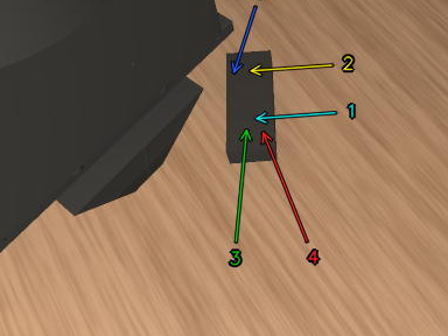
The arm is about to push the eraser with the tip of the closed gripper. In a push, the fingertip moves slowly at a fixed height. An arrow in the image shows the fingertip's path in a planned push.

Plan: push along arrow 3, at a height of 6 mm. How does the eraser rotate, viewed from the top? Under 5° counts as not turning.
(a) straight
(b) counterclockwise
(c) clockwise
a
